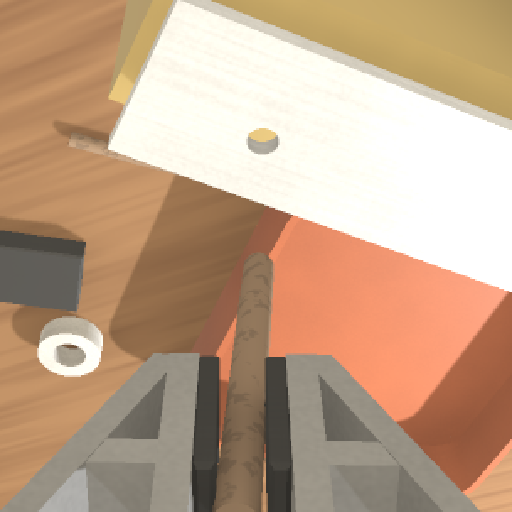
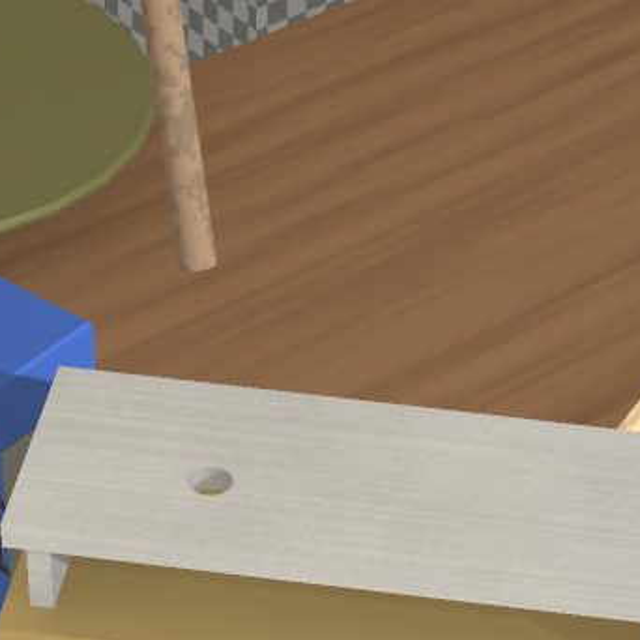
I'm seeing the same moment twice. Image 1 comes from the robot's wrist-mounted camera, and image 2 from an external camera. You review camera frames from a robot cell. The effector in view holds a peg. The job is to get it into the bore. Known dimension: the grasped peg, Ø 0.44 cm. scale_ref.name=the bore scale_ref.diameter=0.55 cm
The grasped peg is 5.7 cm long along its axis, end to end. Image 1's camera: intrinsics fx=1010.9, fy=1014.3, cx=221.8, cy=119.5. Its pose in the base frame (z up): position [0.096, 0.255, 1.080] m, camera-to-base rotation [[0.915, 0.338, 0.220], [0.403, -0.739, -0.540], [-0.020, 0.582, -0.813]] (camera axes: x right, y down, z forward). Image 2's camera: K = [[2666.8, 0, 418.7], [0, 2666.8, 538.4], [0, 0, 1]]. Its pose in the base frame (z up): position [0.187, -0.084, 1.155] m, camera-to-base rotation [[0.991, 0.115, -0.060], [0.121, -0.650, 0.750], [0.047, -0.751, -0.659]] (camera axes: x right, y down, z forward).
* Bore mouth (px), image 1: [262, 141]
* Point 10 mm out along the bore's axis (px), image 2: [210, 417]
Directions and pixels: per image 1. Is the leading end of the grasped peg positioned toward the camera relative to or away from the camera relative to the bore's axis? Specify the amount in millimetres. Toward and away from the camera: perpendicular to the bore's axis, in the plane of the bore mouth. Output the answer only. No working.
Toward, 1 mm
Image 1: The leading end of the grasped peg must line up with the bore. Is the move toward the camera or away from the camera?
Away
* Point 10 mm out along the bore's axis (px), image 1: [263, 179]
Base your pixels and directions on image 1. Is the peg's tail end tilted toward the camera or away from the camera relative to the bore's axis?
Toward
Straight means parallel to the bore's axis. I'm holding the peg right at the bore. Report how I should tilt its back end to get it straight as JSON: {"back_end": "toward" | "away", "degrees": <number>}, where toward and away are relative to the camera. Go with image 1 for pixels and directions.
{"back_end": "away", "degrees": 21}
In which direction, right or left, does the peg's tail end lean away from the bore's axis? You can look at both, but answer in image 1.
Left
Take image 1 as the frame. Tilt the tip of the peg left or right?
Left
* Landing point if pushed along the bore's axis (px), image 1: [256, 134]
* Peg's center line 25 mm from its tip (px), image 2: [167, 51]
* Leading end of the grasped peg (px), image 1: [258, 267]
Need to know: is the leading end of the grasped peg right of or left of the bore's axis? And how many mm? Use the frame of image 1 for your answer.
Left, 1 mm
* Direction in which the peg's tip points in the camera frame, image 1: [0.07, -0.26, 0.96]
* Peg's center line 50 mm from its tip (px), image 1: [240, 476]
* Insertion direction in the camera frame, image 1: [0.02, -0.58, 0.81]
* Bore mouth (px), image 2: [210, 480]
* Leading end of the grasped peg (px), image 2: [198, 265]
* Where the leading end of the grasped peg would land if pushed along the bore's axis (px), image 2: [199, 475]
